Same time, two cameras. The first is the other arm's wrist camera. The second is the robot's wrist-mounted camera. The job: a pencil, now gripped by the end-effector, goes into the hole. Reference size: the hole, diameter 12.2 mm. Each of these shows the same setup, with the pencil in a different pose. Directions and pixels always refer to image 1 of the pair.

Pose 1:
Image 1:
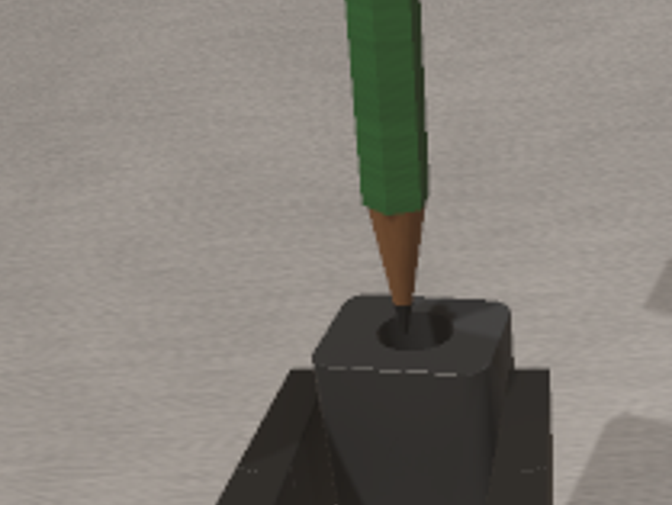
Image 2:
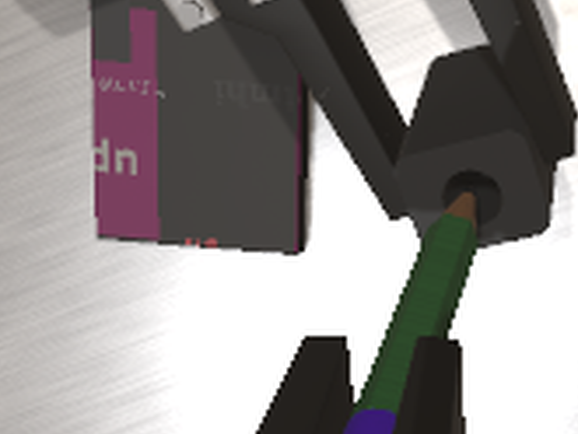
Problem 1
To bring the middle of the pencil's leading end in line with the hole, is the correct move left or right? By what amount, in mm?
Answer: 1.7 mm right
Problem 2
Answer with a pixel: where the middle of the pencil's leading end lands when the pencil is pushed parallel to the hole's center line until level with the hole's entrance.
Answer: [405, 340]

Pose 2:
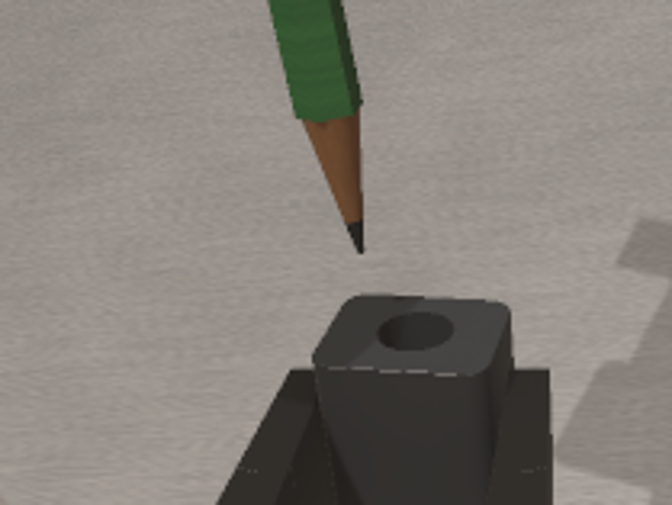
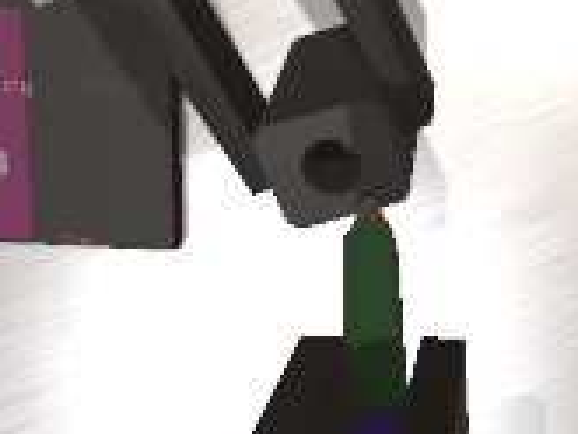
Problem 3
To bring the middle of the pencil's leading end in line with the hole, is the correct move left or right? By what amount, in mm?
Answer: 6.8 mm right
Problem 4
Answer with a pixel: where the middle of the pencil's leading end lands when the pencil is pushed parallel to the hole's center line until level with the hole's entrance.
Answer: [370, 319]

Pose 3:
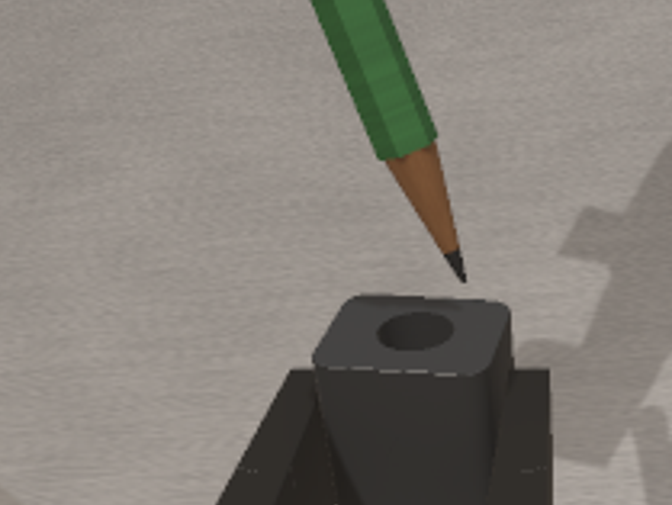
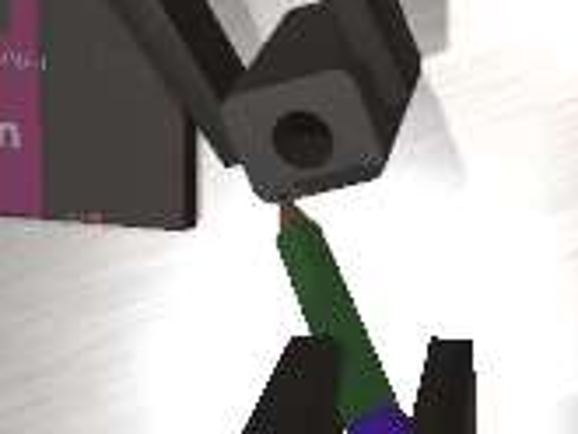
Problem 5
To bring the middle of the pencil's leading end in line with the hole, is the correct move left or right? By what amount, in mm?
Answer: 8.3 mm left
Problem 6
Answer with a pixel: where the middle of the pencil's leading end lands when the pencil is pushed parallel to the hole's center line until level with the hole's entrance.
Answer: [466, 309]

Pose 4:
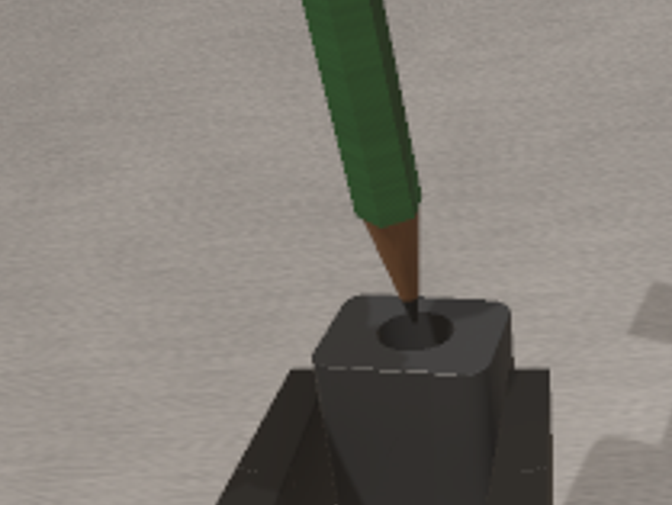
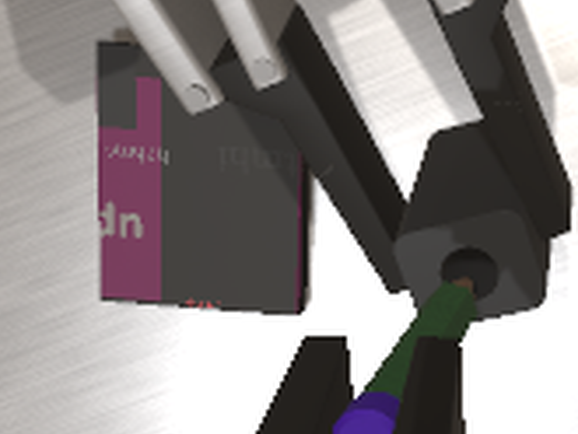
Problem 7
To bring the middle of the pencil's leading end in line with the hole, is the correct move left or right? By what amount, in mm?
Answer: 0.1 mm left
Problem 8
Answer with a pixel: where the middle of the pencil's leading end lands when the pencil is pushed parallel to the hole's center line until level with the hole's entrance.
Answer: [416, 330]

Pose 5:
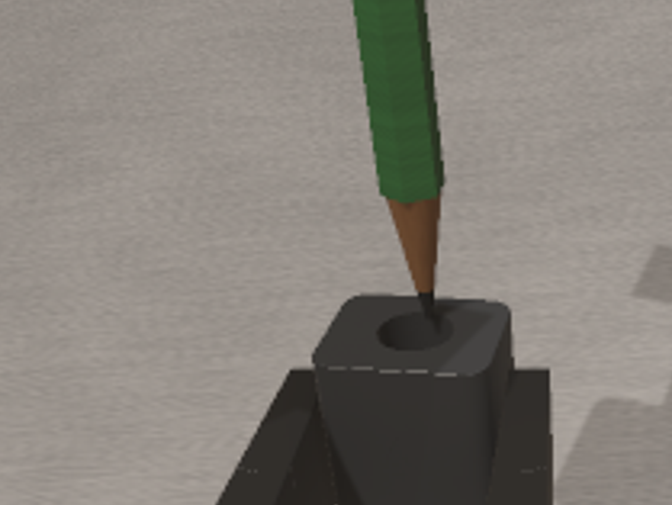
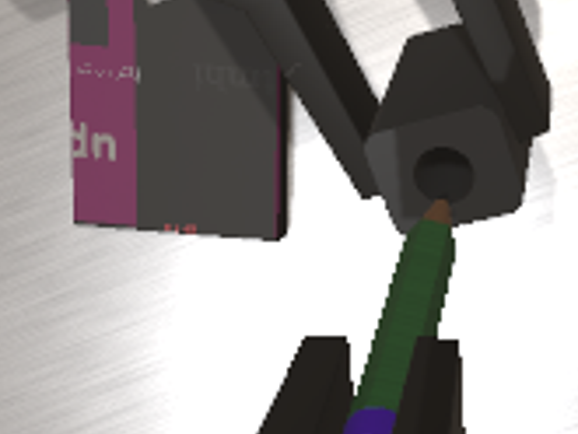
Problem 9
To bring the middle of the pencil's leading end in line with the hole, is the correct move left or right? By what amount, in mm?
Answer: 2.3 mm left
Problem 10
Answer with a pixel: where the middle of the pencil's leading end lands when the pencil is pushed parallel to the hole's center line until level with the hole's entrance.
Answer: [429, 319]
